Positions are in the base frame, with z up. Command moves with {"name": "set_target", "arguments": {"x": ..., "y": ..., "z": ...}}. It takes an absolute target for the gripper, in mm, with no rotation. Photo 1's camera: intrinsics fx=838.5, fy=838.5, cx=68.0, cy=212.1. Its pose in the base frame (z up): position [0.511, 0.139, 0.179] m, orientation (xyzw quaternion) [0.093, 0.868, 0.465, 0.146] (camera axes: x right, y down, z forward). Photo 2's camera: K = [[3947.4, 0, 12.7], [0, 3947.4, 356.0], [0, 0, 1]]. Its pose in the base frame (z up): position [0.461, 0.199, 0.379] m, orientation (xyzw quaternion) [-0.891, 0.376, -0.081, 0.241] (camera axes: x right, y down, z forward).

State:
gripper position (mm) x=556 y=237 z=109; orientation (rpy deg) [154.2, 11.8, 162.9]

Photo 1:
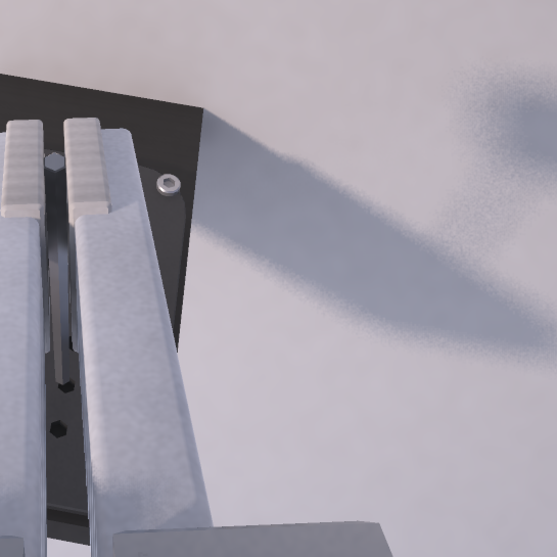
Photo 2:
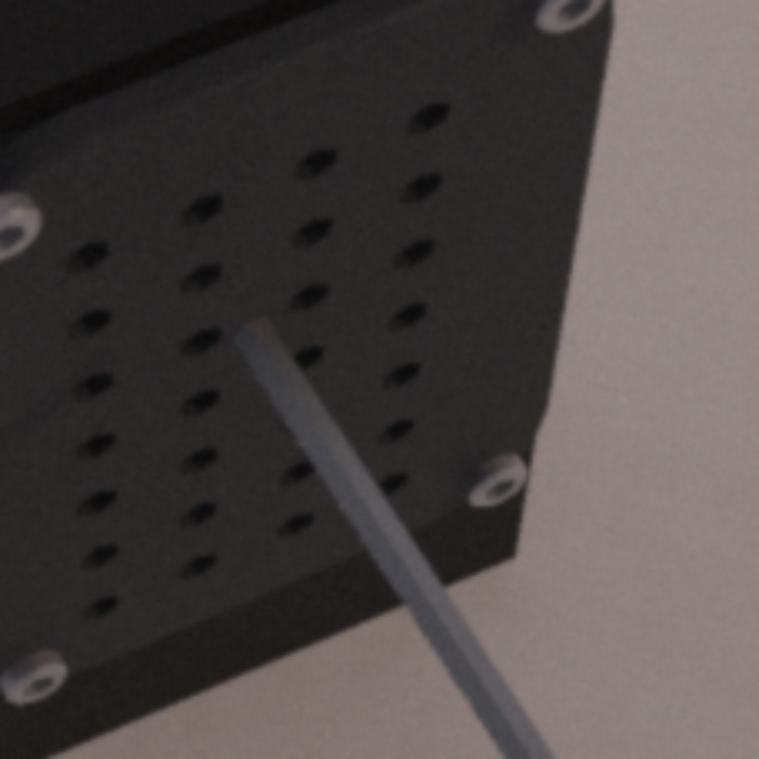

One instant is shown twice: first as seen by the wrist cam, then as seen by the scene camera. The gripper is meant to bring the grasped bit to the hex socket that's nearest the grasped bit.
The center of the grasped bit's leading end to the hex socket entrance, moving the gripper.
{"name": "set_target", "arguments": {"x": 557, "y": 243, "z": 108}}
